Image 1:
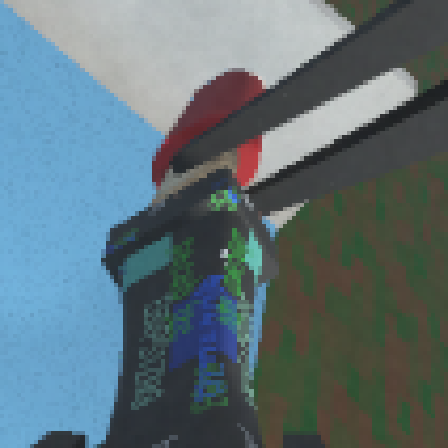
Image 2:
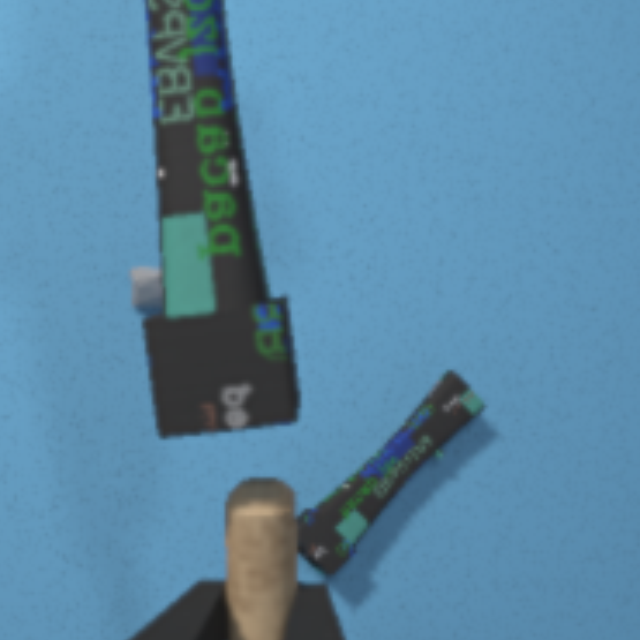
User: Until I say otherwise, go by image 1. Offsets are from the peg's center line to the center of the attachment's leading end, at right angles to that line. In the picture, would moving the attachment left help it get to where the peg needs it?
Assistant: Yes
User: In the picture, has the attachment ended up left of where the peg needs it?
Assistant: No
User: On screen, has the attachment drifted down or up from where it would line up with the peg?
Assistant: Down
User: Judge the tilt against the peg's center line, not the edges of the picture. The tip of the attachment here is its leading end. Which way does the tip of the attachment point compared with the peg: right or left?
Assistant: Left
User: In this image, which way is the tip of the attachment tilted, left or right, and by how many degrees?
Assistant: Left, 3 degrees
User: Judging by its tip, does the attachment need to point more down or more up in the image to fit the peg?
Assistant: down
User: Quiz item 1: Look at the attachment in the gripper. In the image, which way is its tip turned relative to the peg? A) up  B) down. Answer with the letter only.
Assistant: A
